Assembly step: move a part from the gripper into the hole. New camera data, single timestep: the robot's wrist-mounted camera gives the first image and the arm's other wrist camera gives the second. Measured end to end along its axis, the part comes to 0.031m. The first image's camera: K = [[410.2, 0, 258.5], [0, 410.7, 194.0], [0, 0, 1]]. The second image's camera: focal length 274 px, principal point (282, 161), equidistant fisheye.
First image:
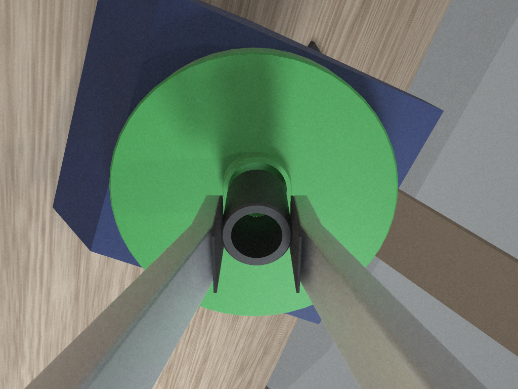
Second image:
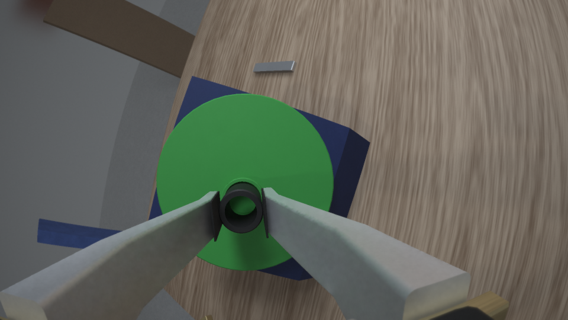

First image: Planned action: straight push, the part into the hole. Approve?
Yes. It's lined up and straight, so guide it straight in.

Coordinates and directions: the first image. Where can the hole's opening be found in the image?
(257, 190)

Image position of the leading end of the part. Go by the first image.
(256, 197)

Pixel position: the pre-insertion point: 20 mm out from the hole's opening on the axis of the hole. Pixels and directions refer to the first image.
(257, 211)

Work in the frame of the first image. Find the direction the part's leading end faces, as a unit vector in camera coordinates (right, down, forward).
[0.00, -0.41, 0.91]

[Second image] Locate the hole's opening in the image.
(242, 199)

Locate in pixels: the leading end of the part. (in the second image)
(242, 202)

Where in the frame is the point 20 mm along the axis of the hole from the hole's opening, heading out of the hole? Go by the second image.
(241, 205)

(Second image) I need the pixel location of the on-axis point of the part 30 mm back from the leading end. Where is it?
(240, 211)

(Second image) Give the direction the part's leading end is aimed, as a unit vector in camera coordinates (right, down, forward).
[-0.11, -0.02, 0.99]

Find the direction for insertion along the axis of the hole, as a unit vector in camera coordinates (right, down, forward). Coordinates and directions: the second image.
[-0.11, -0.02, 0.99]

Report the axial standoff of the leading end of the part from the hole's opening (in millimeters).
8 mm

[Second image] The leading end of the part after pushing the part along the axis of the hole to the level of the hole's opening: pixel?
(243, 200)

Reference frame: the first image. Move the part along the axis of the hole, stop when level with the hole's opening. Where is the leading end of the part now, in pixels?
(256, 189)

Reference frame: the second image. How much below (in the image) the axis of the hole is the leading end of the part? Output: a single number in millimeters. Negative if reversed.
0

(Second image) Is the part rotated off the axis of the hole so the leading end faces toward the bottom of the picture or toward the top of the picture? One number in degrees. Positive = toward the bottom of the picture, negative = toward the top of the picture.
0
